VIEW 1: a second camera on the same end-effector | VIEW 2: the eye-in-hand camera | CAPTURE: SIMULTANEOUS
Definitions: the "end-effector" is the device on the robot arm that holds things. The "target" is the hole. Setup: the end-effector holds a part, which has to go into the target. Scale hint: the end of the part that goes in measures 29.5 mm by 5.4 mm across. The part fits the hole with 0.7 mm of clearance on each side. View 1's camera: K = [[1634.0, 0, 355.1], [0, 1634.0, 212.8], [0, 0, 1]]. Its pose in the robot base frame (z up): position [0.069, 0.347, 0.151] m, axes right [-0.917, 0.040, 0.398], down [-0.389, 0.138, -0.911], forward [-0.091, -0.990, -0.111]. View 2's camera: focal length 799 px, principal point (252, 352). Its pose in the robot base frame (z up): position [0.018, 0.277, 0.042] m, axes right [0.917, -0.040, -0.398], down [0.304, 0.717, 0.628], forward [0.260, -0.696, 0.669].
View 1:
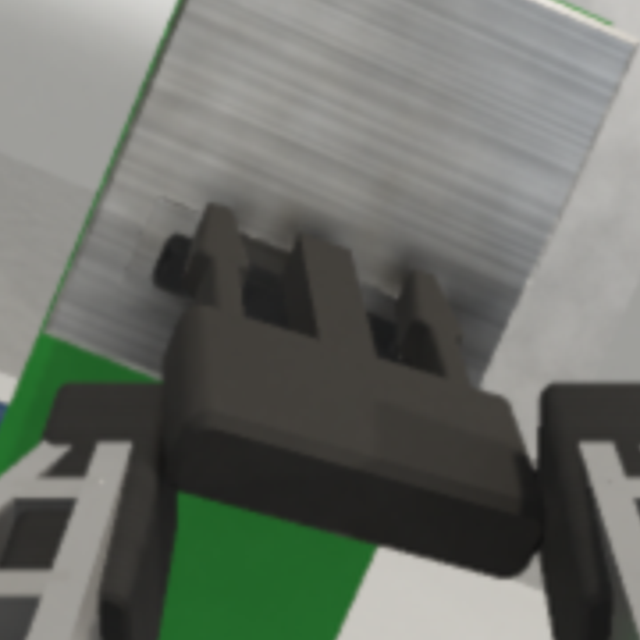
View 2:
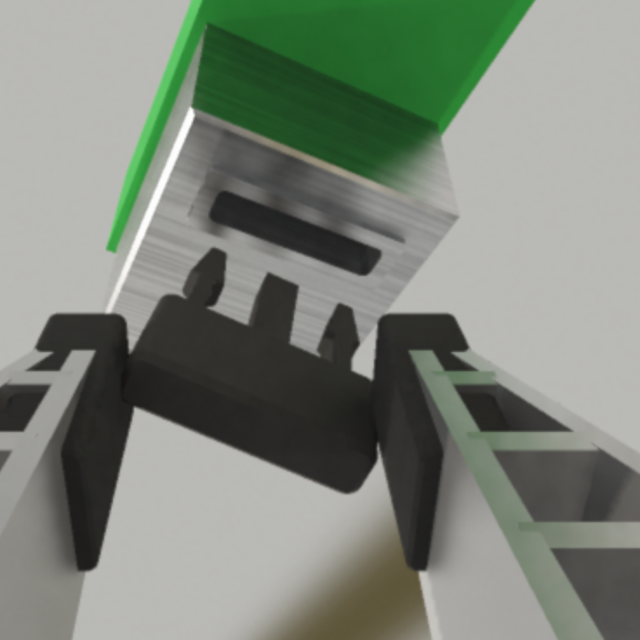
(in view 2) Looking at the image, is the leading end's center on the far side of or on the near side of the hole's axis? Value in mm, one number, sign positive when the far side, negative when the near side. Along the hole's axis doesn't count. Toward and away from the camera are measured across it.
6.8
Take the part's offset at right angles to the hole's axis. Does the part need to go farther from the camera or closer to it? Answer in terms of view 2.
Closer to the camera, by 6.8 mm.
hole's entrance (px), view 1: (286, 310)
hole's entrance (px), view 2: (296, 235)
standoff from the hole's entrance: 6.7 mm
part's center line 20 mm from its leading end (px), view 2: (265, 342)
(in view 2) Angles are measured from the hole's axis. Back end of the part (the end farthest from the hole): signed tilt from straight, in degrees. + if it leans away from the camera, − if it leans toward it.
-18°
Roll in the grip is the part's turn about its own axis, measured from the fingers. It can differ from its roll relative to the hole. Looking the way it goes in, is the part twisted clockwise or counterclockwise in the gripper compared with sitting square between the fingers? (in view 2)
It's twisted clockwise in the gripper.
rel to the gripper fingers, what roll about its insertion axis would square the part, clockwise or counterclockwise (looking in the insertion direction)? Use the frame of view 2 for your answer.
counterclockwise
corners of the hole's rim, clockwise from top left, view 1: (170, 229), (425, 336), (401, 389), (147, 284)
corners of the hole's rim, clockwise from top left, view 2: (220, 188), (385, 251), (366, 278), (205, 218)
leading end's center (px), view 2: (277, 290)
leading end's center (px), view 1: (315, 259)
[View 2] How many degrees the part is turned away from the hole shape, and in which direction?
2° counterclockwise
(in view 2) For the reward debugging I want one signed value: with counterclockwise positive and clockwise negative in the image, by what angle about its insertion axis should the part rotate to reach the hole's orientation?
-2°
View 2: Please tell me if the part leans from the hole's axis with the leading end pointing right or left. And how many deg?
4° right
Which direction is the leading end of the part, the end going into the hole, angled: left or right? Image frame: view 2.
right
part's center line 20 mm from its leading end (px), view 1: (334, 356)
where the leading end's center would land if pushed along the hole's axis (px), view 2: (277, 265)
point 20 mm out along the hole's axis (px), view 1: (286, 349)
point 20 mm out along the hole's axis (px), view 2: (296, 314)
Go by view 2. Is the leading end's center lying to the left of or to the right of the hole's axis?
left
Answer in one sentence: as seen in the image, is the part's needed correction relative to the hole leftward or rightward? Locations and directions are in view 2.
Its needed correction is rightward.
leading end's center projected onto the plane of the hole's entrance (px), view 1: (314, 249)
